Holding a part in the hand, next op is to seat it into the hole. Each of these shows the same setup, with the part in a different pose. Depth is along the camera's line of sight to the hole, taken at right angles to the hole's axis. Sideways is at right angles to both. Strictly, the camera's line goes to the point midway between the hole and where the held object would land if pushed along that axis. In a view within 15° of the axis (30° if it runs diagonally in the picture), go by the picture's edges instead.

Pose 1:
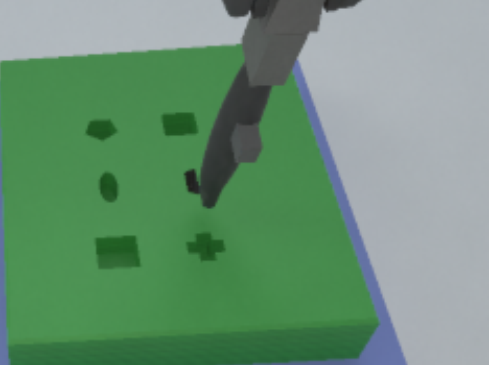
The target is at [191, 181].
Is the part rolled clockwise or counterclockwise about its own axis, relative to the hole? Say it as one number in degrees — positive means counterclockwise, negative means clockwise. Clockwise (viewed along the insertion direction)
1
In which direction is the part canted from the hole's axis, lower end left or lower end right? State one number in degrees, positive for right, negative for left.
-7
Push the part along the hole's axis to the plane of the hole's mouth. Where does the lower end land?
[201, 210]

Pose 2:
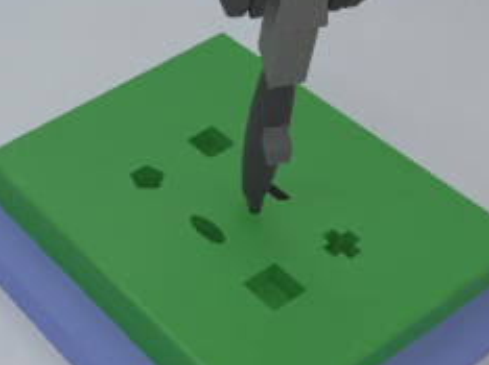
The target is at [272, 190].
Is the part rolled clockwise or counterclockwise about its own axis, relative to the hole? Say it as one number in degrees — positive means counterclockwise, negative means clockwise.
-31
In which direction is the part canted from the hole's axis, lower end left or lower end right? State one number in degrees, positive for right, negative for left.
3
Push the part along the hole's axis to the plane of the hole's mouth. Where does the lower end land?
[250, 206]

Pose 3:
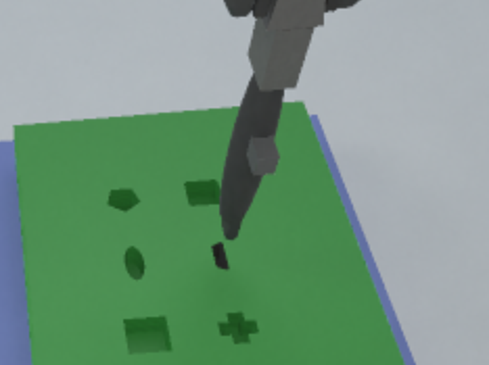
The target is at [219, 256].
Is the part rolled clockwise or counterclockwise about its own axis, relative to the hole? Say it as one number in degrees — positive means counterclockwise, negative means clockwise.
0
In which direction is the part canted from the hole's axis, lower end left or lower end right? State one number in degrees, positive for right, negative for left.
0
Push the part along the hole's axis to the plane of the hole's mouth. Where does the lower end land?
[219, 256]

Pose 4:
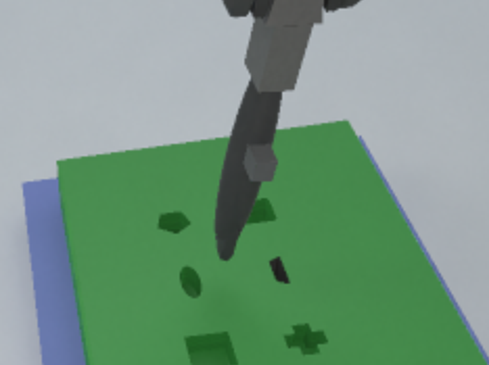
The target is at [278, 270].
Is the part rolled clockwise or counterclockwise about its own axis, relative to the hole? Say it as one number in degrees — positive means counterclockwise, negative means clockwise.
-1
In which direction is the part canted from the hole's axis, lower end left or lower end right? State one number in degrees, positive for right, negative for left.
-4
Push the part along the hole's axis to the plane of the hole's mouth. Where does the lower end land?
[217, 279]

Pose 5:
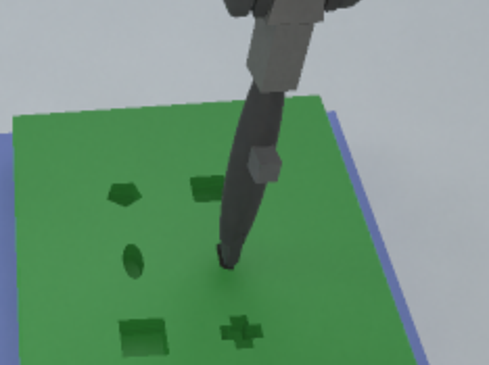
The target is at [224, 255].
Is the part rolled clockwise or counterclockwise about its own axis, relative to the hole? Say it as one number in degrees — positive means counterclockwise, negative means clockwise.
2
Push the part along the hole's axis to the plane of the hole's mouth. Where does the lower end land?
[226, 261]

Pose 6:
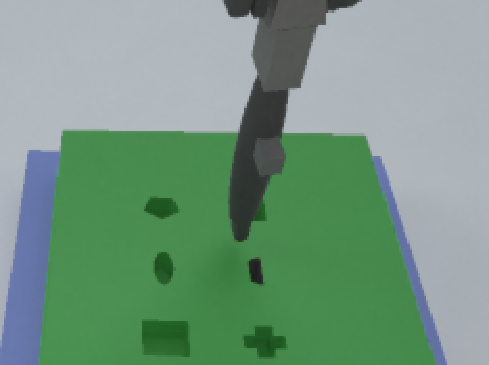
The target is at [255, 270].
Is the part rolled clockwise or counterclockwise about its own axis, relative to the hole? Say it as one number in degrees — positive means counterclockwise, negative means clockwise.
8
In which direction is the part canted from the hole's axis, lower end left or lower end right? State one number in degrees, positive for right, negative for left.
1
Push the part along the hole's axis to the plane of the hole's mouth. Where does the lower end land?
[233, 244]

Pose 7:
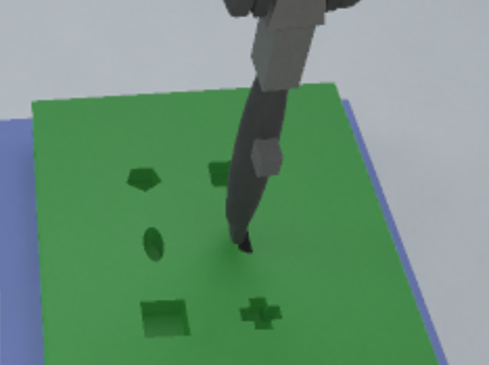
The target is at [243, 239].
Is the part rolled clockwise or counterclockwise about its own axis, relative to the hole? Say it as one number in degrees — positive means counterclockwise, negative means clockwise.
1
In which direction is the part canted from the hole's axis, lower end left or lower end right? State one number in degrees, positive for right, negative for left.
2
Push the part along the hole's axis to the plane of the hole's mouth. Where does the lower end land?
[232, 238]

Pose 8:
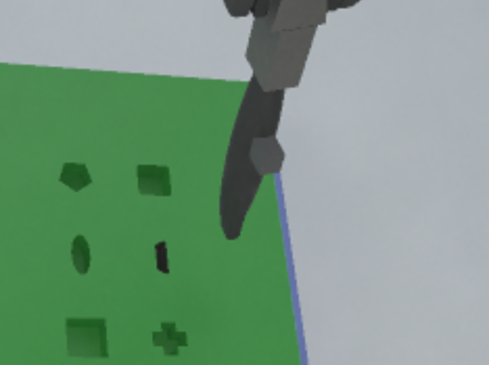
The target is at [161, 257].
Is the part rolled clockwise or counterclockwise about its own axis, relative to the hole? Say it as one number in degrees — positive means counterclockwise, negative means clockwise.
6
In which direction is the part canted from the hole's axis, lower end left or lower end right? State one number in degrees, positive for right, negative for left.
19
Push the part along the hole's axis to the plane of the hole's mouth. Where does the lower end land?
[202, 259]
